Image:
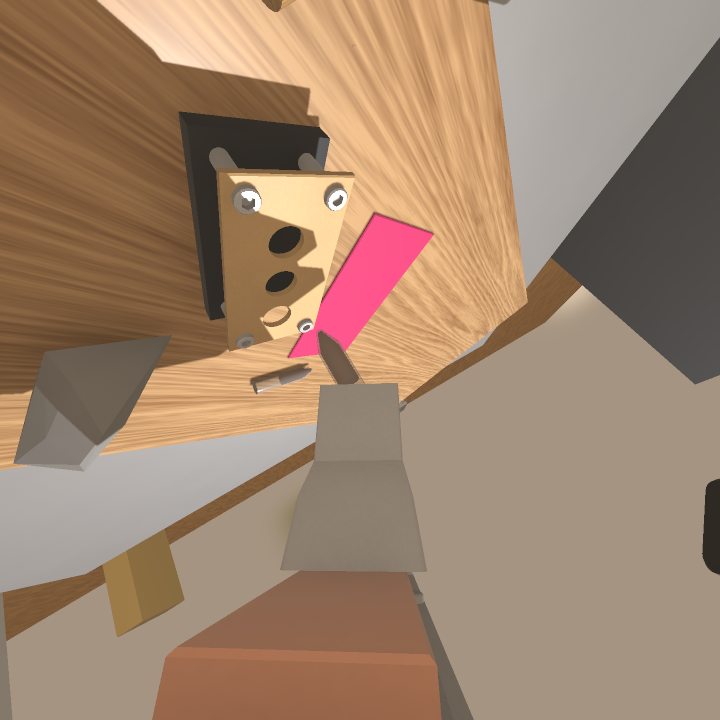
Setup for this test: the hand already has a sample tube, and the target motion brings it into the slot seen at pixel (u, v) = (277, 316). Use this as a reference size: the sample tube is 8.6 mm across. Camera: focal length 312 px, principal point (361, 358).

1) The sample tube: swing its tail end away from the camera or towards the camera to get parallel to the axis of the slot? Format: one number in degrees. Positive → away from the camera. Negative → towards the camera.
-3.4
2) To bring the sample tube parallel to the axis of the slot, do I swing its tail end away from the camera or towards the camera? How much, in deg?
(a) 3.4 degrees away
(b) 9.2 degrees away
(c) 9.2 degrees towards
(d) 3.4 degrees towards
d
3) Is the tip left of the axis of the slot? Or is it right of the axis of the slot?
right
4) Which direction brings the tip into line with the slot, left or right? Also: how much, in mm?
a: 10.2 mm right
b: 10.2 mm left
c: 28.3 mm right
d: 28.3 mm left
b
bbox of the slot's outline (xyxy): [263, 306, 291, 326]
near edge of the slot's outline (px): (271, 309)
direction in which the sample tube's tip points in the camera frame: [-0.50, -0.80, 0.32]
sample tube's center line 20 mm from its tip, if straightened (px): (346, 375)
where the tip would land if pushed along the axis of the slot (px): (302, 304)
